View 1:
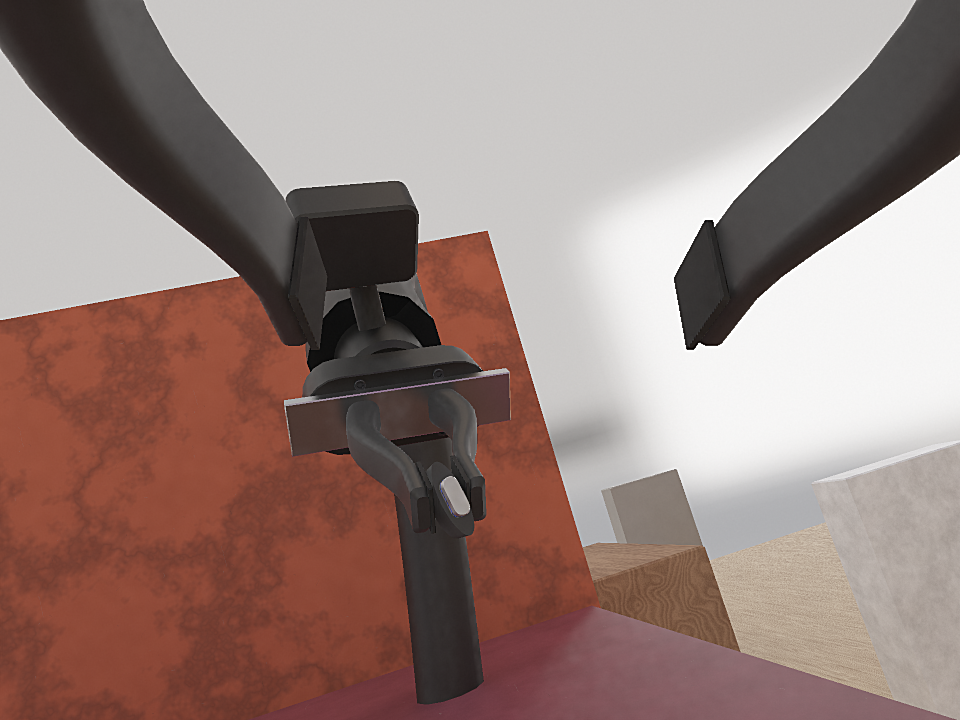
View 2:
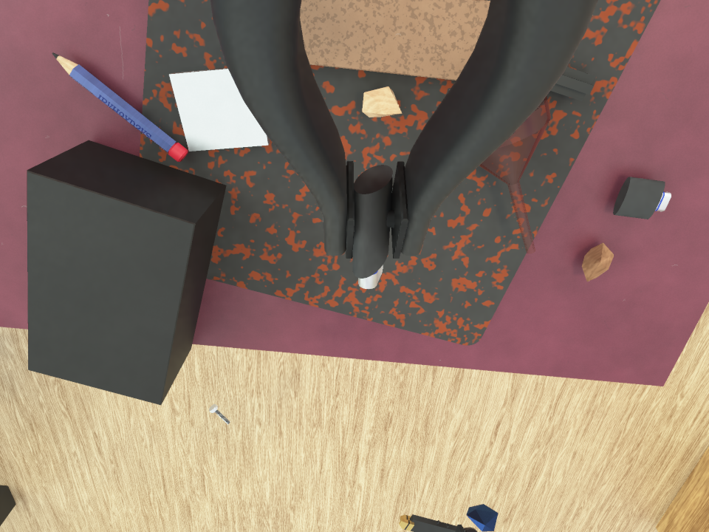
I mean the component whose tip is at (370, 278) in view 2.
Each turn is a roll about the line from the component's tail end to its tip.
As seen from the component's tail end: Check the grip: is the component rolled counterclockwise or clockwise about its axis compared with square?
clockwise
